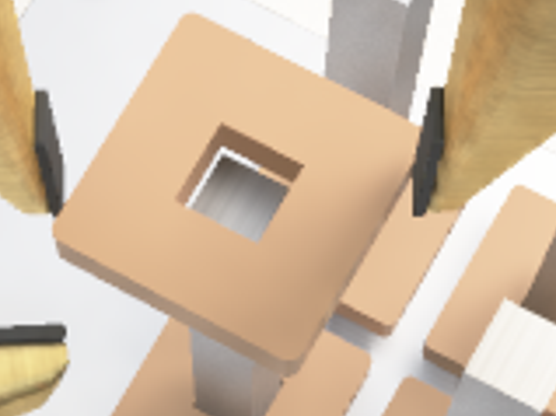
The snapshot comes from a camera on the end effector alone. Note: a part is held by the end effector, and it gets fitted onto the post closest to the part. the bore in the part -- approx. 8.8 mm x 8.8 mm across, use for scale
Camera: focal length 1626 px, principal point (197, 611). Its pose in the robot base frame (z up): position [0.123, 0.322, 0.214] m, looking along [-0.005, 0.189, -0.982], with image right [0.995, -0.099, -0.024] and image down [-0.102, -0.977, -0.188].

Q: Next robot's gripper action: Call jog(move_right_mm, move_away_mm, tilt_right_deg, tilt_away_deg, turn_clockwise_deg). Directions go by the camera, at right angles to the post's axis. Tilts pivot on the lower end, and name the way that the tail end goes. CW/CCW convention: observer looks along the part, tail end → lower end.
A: jog(0.0, 0.2, 0, 0, 0)
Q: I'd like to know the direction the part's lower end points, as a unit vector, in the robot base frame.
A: [0.00, 0.00, -1.00]
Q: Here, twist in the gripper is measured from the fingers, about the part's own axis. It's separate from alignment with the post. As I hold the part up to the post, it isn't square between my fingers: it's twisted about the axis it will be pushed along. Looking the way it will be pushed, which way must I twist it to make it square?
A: Counterclockwise
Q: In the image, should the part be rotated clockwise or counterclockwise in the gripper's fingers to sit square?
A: counterclockwise
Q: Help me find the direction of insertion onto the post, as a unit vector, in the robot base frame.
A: [0.00, 0.00, -1.00]
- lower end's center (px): (239, 205)
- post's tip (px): (238, 207)
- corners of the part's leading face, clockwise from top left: (188, 34), (425, 155), (292, 383), (51, 255)
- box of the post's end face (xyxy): [180, 153, 297, 261]
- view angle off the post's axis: 25 degrees
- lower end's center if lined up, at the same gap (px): (238, 203)
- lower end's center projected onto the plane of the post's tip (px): (239, 209)
